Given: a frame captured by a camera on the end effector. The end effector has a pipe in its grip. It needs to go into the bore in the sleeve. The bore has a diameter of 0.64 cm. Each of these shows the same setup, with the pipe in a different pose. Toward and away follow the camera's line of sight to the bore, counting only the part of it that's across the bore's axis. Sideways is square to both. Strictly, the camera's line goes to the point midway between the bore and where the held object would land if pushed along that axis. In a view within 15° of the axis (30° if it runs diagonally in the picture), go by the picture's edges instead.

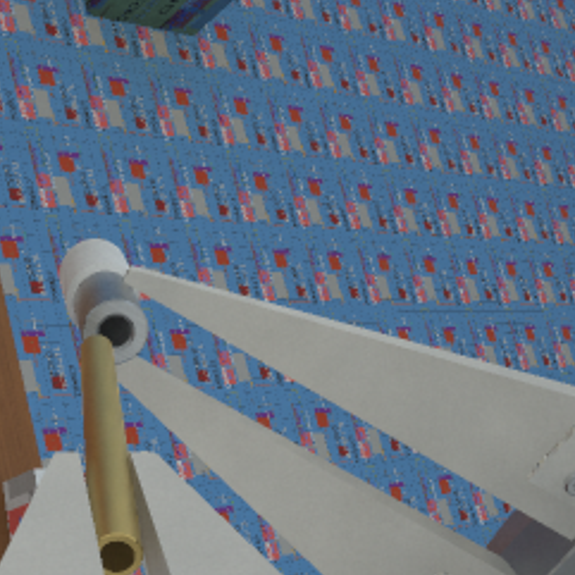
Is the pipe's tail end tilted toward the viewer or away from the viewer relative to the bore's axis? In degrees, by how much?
Toward, 1°
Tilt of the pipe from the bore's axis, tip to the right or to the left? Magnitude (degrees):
Right, 3°
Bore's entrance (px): (115, 333)

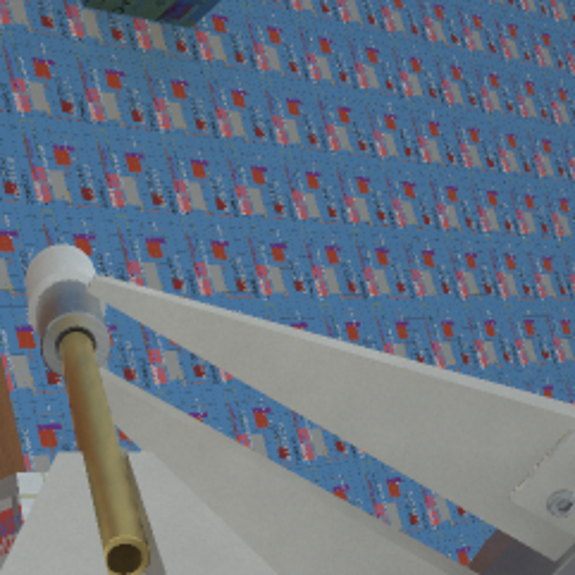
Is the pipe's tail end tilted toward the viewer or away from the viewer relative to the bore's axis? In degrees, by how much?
0°
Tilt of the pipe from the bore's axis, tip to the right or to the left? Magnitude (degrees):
0°
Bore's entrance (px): (75, 346)

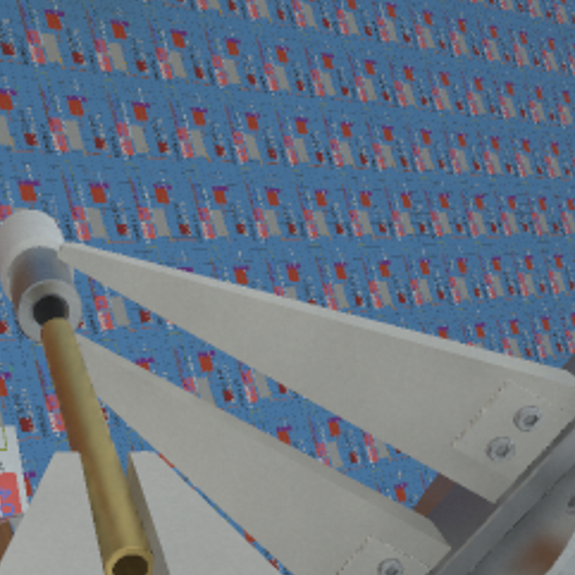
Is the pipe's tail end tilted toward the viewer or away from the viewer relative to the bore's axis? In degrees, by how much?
0°
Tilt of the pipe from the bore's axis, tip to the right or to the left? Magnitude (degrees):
0°
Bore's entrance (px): (49, 313)

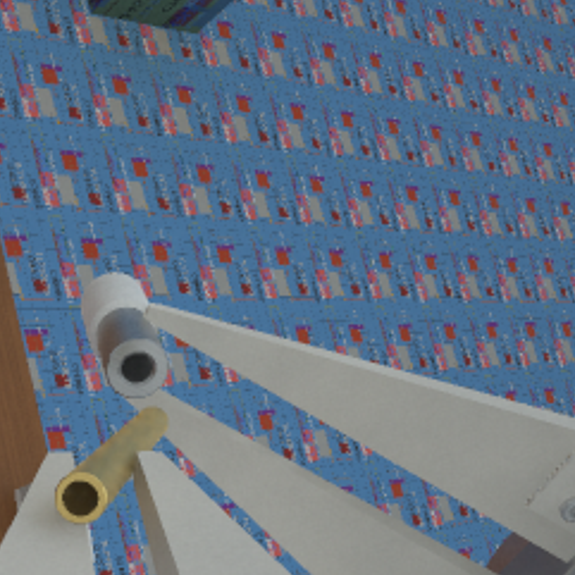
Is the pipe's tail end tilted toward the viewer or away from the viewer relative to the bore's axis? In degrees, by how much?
Toward, 20°
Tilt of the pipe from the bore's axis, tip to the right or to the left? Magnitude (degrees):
Right, 8°
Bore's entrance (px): (137, 369)

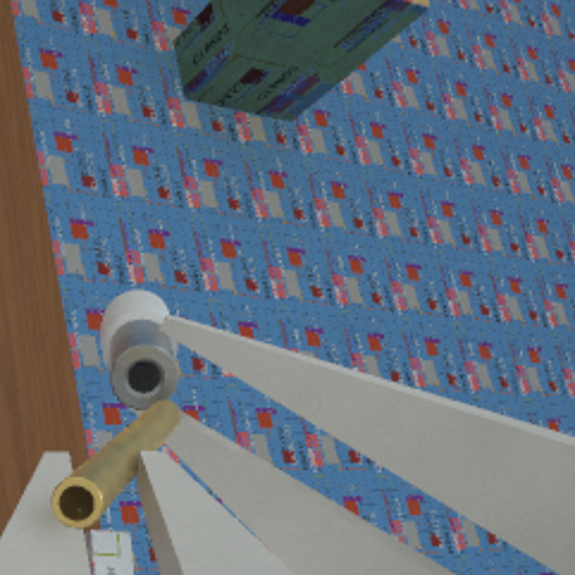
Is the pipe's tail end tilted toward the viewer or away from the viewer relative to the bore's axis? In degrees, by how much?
Toward, 12°
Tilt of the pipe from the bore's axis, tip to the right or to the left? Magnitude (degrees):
Right, 9°
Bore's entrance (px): (144, 378)

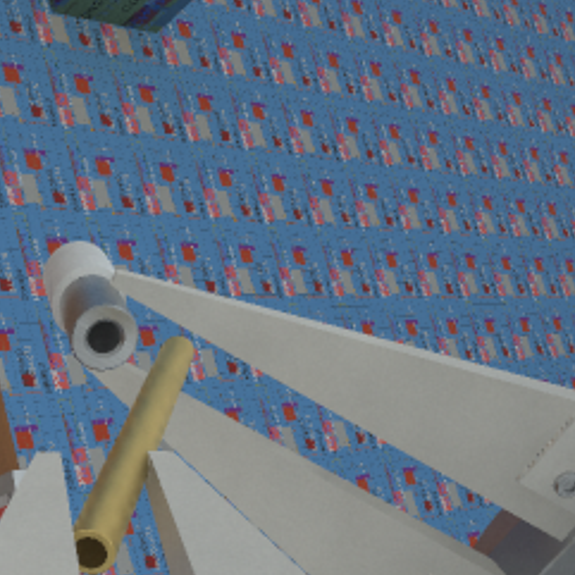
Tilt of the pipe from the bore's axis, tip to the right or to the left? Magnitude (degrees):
Right, 16°
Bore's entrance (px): (104, 338)
